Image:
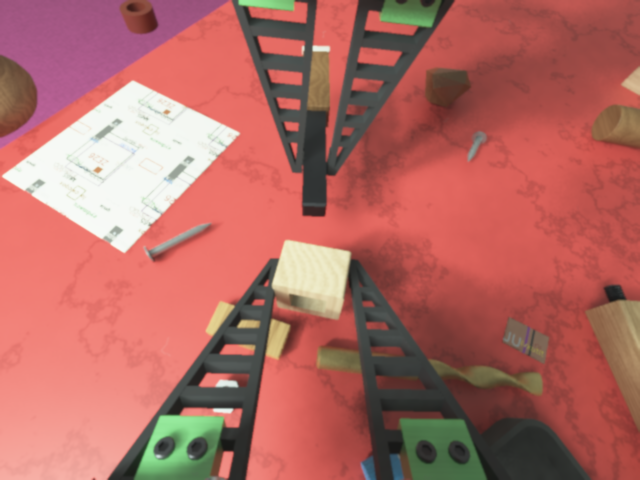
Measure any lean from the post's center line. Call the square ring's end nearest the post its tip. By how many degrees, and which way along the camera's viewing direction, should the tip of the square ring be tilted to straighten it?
4° toward the camera
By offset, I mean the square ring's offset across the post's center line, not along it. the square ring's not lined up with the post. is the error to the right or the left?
to the right
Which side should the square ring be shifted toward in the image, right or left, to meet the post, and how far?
Left, 1.7 mm
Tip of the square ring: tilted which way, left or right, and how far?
11° to the right
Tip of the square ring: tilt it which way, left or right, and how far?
11° to the left
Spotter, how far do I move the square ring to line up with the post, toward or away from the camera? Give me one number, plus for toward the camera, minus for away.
+7.3 mm
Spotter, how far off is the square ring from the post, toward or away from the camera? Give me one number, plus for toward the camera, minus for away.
-7.3 mm
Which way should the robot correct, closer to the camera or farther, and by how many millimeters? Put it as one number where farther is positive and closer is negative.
-7.3 mm
